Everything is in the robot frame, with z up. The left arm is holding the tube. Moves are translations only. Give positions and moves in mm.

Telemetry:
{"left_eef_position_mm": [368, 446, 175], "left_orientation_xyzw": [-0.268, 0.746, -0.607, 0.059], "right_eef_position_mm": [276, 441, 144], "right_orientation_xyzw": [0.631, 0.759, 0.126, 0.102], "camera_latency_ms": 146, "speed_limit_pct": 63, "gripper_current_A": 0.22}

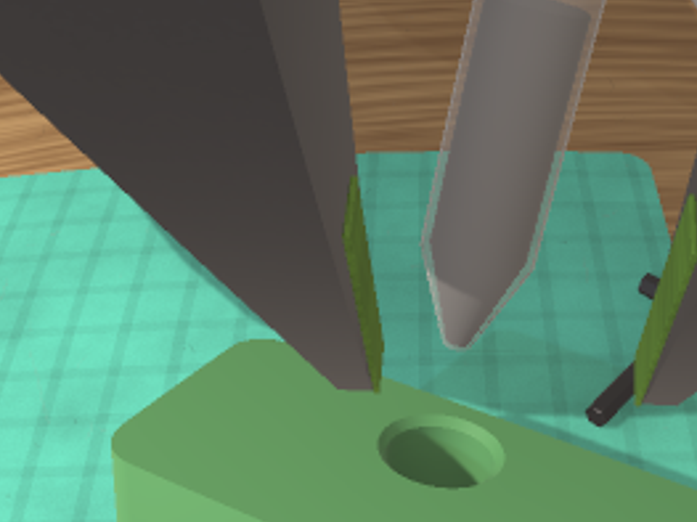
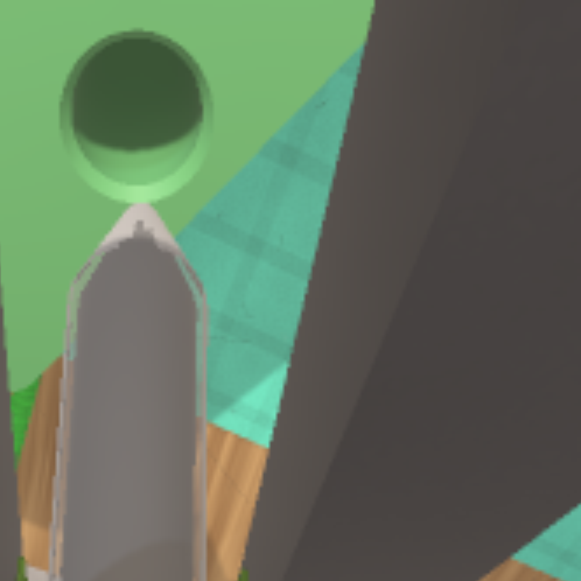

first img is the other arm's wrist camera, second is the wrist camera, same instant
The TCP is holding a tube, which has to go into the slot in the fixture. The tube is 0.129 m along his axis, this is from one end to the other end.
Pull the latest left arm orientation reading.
[-0.268, 0.746, -0.607, 0.059]
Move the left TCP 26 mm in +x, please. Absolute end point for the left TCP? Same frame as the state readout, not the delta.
[394, 446, 175]
